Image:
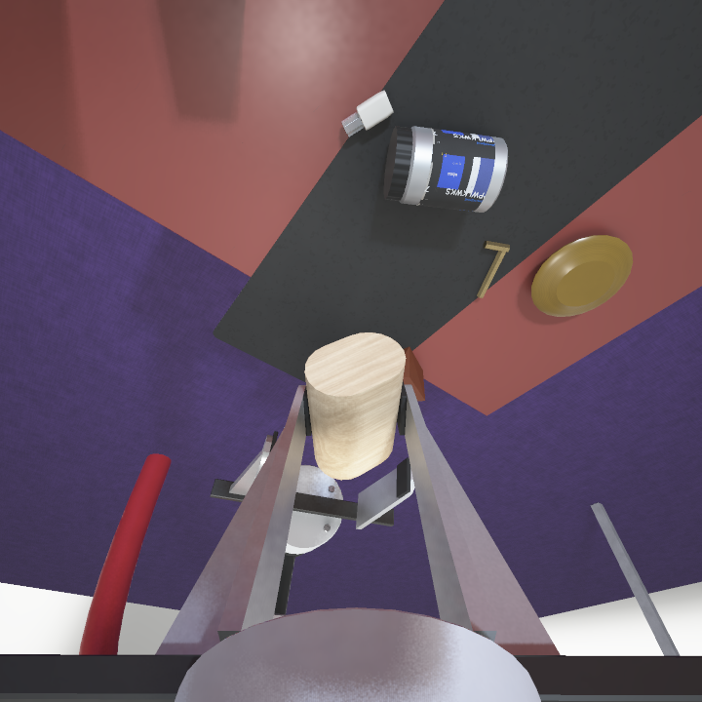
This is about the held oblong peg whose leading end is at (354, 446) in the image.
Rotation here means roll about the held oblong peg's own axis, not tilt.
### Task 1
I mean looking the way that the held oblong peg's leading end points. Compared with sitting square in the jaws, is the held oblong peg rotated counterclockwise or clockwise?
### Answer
Counterclockwise

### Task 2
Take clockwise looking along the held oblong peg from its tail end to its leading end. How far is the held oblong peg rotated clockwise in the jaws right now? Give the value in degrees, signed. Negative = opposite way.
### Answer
-32

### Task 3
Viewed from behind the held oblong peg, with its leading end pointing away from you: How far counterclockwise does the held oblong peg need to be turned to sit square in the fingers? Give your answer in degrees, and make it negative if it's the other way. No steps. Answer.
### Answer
-32
